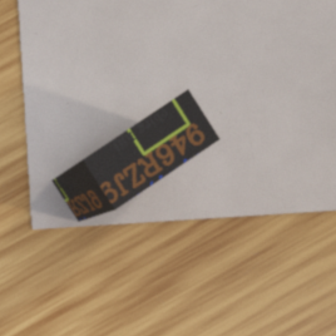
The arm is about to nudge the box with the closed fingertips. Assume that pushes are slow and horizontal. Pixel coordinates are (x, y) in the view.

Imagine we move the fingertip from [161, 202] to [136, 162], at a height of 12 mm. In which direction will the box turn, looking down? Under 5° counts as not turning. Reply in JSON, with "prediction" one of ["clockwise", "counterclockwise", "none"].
{"prediction": "counterclockwise"}
